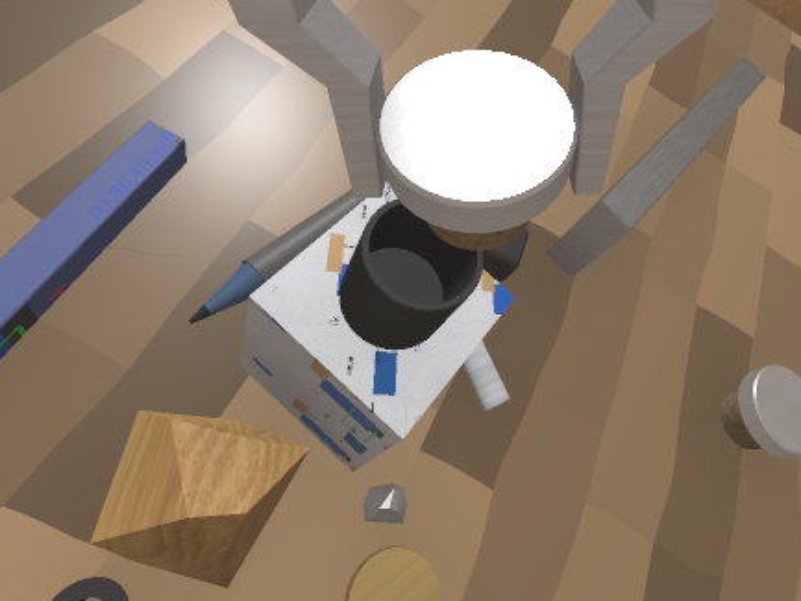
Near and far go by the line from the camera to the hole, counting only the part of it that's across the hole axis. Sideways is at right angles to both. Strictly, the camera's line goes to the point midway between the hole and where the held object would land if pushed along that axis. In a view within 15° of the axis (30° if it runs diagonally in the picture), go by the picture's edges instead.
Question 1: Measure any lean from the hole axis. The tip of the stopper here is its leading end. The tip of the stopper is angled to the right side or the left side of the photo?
It is angled to the right side.
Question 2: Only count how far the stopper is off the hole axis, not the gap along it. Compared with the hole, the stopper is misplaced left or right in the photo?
Right
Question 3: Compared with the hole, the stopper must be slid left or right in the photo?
Left
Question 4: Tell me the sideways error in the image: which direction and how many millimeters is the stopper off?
Right, 4.1 mm
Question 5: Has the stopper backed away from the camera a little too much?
Yes
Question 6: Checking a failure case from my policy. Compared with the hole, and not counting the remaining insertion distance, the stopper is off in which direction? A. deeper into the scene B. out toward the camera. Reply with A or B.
A
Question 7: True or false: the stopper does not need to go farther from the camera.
True
